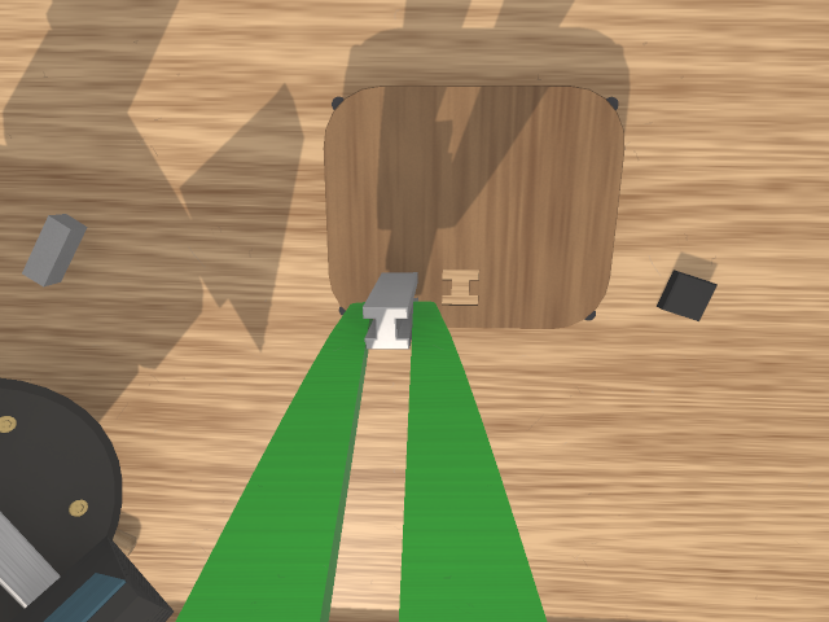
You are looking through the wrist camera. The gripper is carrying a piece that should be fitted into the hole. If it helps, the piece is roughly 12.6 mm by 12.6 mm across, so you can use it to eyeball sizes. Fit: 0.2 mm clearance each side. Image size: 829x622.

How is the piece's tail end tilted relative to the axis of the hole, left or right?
Left
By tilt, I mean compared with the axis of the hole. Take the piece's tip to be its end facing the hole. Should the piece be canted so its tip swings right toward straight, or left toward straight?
Left
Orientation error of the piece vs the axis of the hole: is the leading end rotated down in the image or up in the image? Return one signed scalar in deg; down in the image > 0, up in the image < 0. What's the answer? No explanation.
-4
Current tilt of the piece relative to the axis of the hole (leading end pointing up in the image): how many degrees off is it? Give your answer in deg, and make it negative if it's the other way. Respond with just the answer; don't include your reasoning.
4
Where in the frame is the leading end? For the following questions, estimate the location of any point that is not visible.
(400, 289)
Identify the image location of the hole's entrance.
(460, 288)
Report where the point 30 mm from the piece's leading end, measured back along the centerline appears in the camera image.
(390, 318)
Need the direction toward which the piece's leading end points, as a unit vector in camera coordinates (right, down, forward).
[0.08, -0.32, 0.94]
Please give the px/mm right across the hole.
2.8
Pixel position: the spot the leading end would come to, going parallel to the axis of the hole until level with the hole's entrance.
(401, 287)
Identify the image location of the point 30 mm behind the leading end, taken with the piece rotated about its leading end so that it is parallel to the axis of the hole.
(394, 311)
